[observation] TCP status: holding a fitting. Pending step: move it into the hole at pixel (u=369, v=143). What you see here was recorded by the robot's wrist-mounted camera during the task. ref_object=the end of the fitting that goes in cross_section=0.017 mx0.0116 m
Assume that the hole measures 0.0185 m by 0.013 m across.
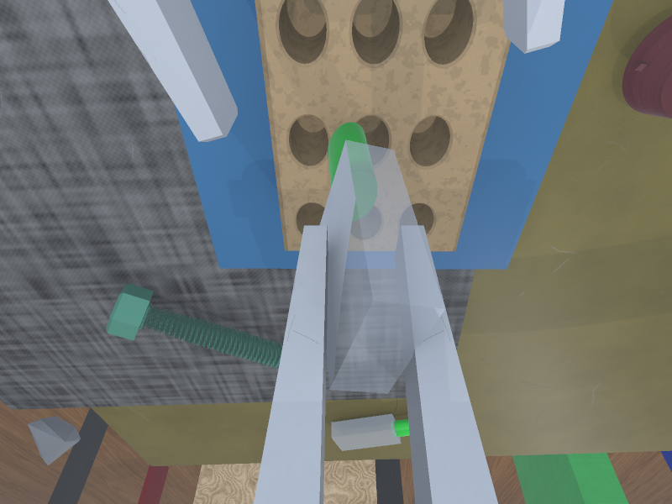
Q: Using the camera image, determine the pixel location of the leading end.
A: [346, 145]
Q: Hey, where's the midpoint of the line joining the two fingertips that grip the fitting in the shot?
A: [362, 240]
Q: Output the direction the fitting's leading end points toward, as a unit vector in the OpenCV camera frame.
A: [-0.08, -0.70, 0.71]
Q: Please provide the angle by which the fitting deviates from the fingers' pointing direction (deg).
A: 11.2 degrees
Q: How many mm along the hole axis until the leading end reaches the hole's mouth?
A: 5.5 mm
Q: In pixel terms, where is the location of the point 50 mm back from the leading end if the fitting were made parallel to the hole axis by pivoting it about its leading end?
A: [348, 256]
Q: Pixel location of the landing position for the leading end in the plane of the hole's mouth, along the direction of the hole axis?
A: [346, 137]
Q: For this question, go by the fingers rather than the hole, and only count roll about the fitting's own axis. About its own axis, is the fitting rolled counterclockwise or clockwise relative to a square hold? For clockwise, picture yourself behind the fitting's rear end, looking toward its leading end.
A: clockwise
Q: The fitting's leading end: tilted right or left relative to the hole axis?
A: left
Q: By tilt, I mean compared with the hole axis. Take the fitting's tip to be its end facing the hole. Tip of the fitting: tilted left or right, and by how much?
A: Left by 4.5°
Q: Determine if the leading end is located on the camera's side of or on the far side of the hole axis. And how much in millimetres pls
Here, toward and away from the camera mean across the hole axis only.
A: camera's side, 2.9 mm
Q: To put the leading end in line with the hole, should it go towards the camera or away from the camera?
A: away
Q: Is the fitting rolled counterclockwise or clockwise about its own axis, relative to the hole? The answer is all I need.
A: clockwise
